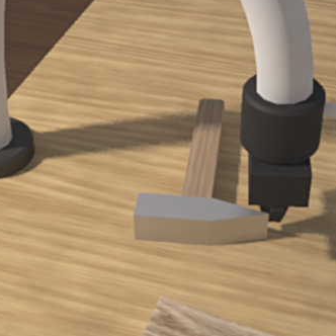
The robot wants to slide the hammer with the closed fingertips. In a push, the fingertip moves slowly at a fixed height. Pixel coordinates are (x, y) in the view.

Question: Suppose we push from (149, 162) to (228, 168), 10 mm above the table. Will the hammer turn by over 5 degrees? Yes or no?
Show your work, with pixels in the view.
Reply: In the view, it goes mostly right.
The center of mass is at (190, 213). Projected to the push's height, it's at (190, 218).
The push's line passes above the center of mass.
Pushing right, above the center of mass, turns it clockwise.
Answer: Yes
